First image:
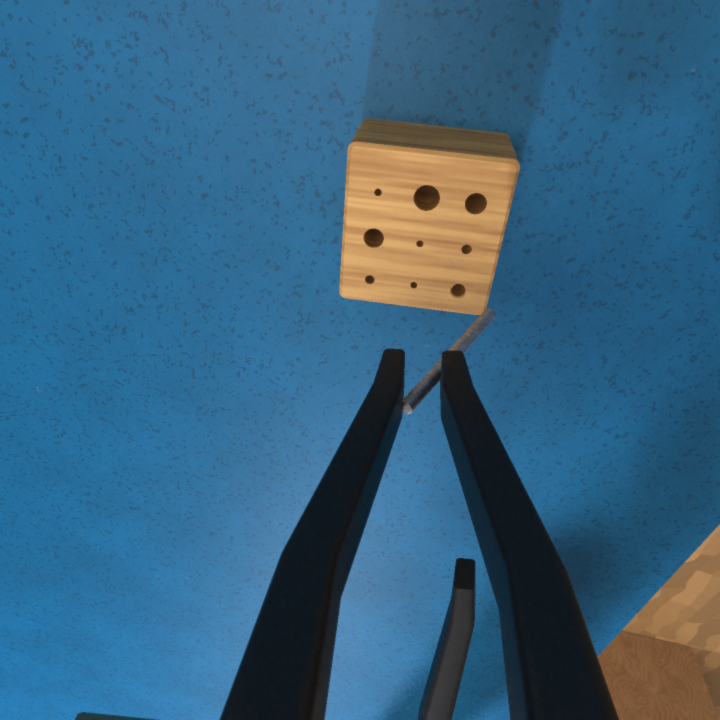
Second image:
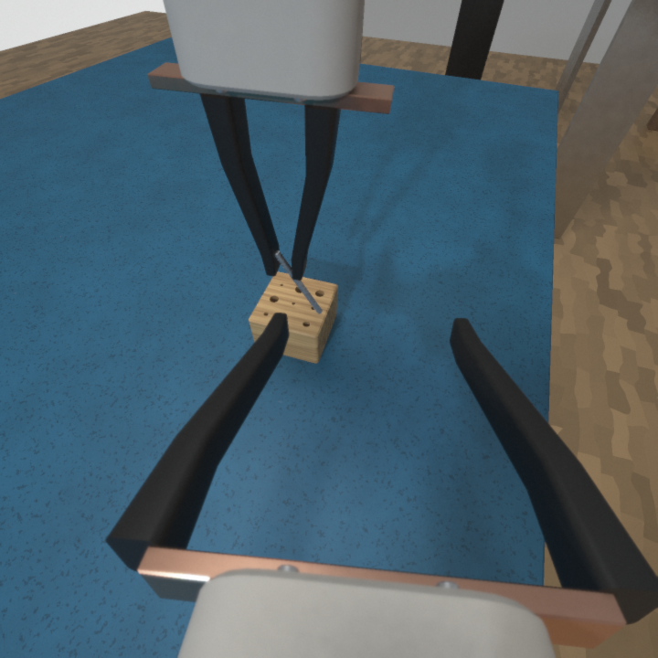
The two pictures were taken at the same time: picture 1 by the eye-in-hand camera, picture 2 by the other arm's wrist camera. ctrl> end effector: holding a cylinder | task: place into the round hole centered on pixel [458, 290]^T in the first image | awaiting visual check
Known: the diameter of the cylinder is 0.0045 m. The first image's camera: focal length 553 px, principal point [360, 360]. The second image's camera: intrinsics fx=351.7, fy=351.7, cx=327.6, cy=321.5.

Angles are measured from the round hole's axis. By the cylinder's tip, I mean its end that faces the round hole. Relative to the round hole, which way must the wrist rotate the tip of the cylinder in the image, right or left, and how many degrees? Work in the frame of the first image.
Left, 27.0 degrees

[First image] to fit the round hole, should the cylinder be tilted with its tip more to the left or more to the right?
left

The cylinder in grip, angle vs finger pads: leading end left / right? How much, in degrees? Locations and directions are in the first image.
28.6° right
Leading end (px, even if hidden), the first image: [490, 313]
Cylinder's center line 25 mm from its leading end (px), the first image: [460, 346]
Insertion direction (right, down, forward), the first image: [0.13, -0.57, 0.81]
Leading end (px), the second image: [320, 312]
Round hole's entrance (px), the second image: [306, 323]
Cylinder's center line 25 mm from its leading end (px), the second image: [304, 290]
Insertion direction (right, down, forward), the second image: [-0.01, 0.63, 0.77]
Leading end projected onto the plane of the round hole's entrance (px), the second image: [320, 325]
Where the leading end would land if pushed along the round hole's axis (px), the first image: [487, 291]

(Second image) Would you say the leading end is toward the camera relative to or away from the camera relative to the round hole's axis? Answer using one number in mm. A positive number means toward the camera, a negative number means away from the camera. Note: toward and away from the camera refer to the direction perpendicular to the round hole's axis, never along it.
3

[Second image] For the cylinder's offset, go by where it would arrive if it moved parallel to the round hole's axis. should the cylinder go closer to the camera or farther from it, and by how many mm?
farther from the camera, 3 mm

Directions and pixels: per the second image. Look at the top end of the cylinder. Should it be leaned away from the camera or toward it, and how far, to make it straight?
Toward the camera, 5.3 degrees
